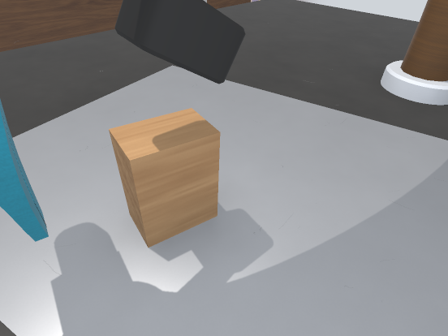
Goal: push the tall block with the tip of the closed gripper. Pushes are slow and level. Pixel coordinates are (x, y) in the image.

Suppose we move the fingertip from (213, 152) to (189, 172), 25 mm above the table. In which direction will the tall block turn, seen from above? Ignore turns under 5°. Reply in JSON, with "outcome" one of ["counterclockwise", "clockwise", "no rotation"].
{"outcome": "no rotation"}
